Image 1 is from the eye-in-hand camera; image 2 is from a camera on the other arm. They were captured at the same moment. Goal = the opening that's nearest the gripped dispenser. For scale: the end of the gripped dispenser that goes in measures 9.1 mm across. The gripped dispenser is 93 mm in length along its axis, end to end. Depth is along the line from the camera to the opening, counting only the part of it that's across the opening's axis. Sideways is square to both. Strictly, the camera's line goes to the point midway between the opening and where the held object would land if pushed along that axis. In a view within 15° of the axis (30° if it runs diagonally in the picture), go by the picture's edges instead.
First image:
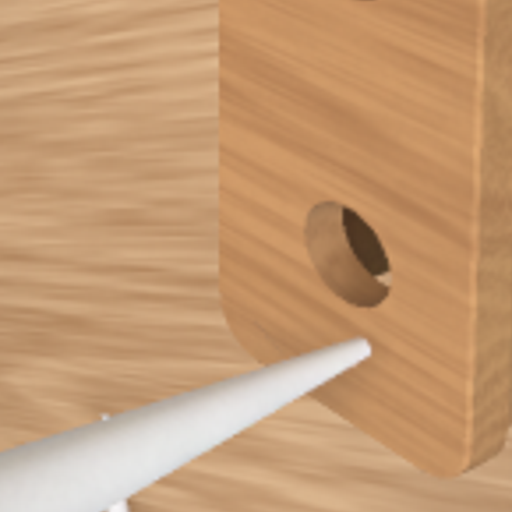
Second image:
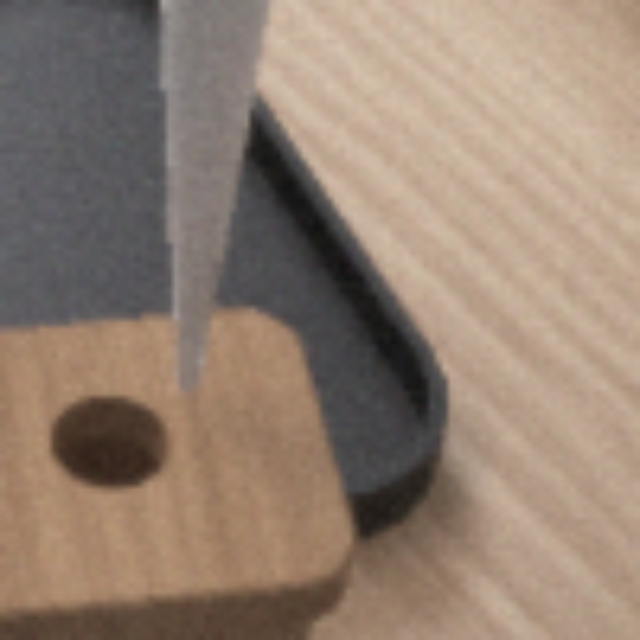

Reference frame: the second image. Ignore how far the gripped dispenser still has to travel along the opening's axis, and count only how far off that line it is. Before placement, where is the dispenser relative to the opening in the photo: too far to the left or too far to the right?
It's too far to the right.

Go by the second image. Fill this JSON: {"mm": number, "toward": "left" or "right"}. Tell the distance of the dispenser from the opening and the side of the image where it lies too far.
{"mm": 6.1, "toward": "right"}

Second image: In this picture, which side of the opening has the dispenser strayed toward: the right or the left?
It has strayed toward the right.

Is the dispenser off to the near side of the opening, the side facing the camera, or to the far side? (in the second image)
far

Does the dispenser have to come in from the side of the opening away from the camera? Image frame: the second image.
Yes
